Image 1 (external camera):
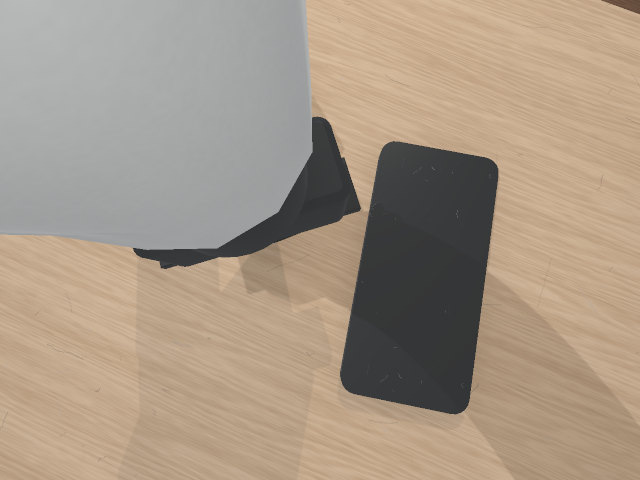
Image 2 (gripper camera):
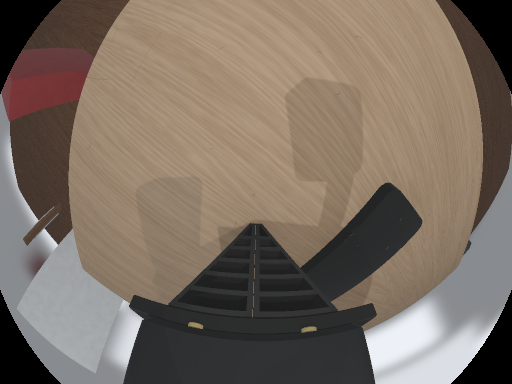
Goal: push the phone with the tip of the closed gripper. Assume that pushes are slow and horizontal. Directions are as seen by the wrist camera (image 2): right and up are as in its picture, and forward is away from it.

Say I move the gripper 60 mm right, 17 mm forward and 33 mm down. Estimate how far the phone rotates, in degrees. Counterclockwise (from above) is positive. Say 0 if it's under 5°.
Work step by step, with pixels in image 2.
The push goes from (255, 229) to (335, 263).
In image 2, it goes mostly right.
The center of mass is at (345, 268).
The push's line passes through the center of mass.
Pushing right, through the center of mass, slides it with almost no turn.
Answer: 0
